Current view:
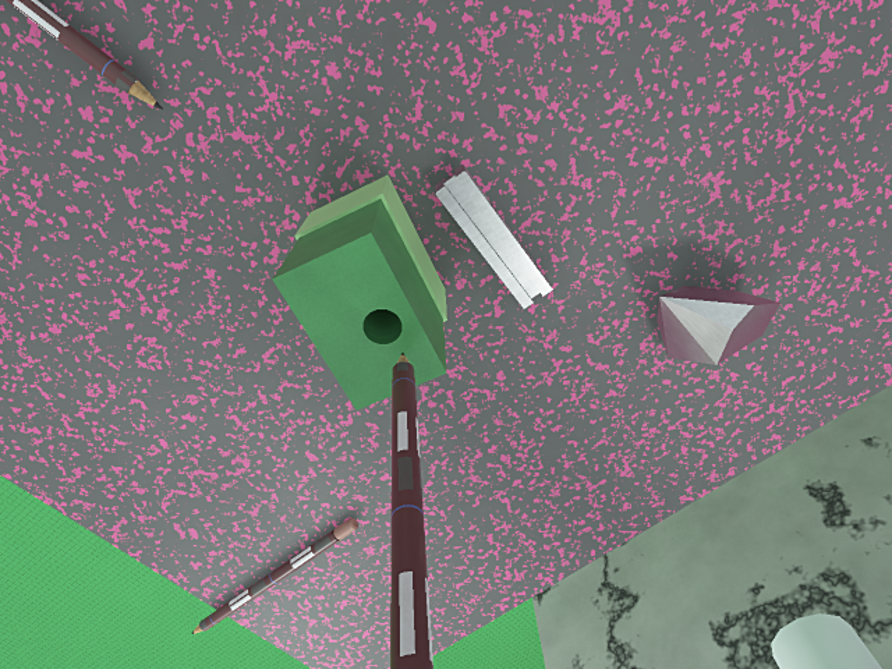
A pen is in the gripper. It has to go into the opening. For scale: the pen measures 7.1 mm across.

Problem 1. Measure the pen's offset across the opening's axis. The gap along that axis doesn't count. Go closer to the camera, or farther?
Closer.
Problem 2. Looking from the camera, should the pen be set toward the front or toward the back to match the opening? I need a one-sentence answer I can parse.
It should be set toward the front.
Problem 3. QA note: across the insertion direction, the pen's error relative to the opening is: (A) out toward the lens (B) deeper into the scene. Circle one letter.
B
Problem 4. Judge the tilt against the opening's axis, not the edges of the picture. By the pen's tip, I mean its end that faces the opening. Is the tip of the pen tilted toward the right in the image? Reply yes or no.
no
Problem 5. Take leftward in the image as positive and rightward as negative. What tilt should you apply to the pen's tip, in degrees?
-2.7°
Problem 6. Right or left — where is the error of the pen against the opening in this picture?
Right
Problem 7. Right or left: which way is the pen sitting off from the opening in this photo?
right
